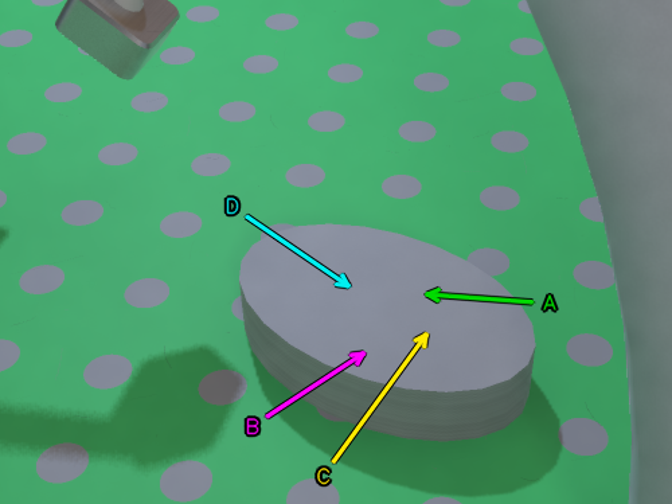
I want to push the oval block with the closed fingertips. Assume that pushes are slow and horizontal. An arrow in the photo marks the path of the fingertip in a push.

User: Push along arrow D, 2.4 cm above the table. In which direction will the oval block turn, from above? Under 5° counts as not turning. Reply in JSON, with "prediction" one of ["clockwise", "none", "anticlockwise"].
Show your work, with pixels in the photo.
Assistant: The push goes from [247, 216] to [348, 285].
In the photo, it goes mostly right.
The center of mass is at [383, 326]. Projected to the push's height, it's at [383, 312].
The push's line passes through the center of mass.
Pushing right, through the center of mass, slides it with almost no turn.
Answer: {"prediction": "none"}
